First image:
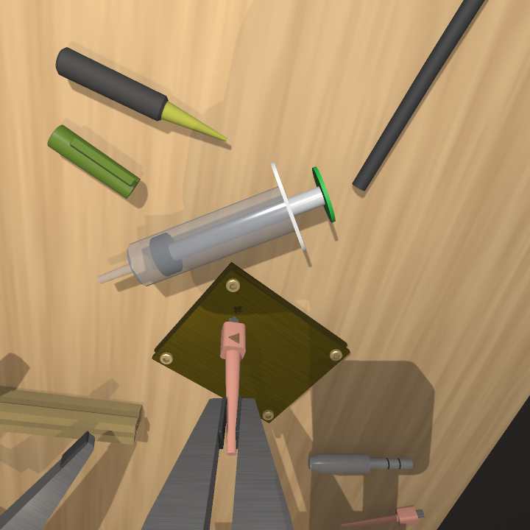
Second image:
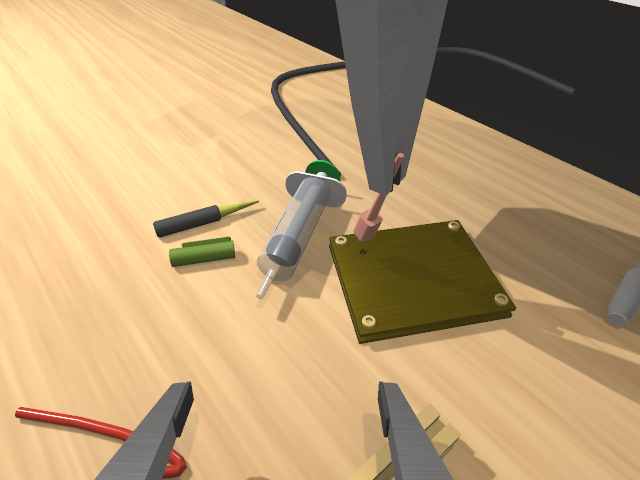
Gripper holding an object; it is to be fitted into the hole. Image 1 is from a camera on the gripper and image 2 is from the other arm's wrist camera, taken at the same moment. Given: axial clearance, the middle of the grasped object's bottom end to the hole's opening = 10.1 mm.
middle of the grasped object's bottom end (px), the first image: (233, 319)
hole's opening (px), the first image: (237, 309)
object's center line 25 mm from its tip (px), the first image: (232, 366)
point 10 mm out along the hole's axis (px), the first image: (237, 322)
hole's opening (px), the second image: (363, 252)
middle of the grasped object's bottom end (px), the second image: (360, 239)
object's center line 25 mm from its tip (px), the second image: (375, 209)
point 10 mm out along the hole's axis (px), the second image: (365, 238)
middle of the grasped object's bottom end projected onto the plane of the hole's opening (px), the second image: (359, 252)
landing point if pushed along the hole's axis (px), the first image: (233, 307)

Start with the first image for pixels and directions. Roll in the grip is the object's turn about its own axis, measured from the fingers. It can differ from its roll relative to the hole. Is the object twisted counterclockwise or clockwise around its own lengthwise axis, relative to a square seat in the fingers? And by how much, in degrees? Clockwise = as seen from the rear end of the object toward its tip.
Hard to tell from this view: somewhere between 33.0° clockwise and 0.0°. I'd look again from closer, or from another side.

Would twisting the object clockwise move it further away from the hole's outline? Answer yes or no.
No

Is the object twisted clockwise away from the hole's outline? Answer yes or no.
No

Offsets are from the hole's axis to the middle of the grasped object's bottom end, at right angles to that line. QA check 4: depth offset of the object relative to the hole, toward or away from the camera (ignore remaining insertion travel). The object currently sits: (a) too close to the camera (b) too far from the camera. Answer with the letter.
a

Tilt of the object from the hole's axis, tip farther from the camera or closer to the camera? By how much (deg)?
14.0° closer

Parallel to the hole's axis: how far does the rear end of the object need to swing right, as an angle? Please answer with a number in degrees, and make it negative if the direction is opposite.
-0.4

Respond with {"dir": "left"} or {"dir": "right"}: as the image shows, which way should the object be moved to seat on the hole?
{"dir": "right"}

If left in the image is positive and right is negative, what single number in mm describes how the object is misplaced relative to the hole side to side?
+1.9 mm

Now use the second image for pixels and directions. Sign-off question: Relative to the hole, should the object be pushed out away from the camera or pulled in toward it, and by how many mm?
Out away from the camera, 0.8 mm

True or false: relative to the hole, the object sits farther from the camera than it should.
False
